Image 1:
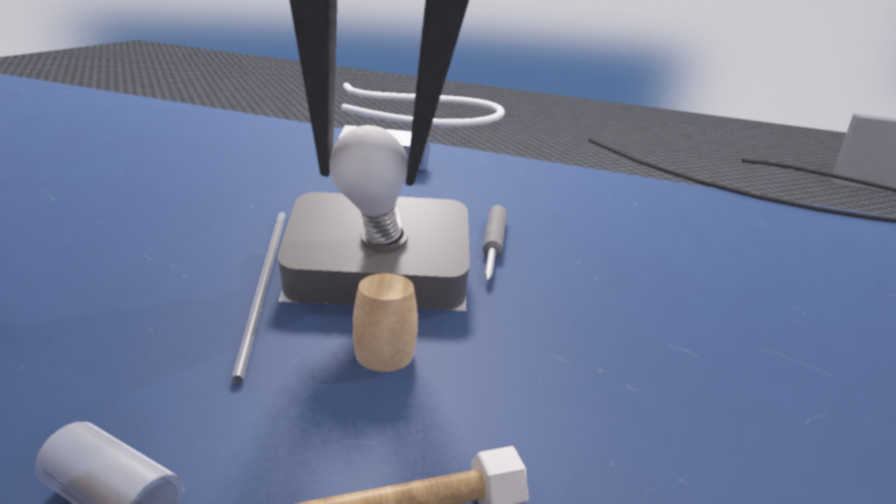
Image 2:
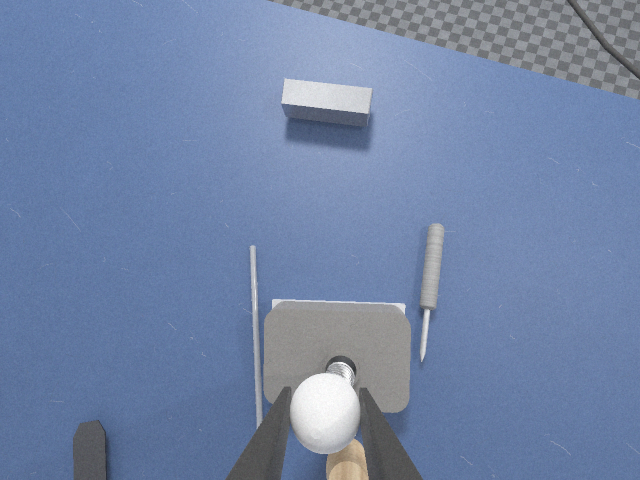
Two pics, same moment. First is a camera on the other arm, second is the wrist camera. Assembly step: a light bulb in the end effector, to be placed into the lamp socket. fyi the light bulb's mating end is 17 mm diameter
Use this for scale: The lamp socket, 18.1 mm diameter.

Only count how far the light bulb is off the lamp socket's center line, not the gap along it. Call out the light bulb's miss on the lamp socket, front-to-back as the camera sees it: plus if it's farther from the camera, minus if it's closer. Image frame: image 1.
-2 mm
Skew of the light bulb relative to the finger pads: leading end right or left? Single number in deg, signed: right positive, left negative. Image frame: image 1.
14
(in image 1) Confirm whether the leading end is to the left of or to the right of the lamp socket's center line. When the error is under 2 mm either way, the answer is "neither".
neither
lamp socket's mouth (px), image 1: [384, 233]
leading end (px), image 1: [383, 233]
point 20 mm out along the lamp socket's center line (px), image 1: [384, 197]
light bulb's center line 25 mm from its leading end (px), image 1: [374, 188]
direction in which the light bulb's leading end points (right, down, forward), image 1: [0.10, 0.75, 0.65]
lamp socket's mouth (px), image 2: [340, 370]
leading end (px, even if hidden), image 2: [340, 375]
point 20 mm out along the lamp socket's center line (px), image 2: [340, 388]
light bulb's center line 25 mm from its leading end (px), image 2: [330, 398]
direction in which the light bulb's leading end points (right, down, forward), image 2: [0.25, -0.05, 0.97]
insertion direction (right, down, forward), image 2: [0.09, -0.04, 1.00]
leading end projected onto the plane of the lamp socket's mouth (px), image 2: [340, 374]
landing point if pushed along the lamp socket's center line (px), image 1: [383, 235]
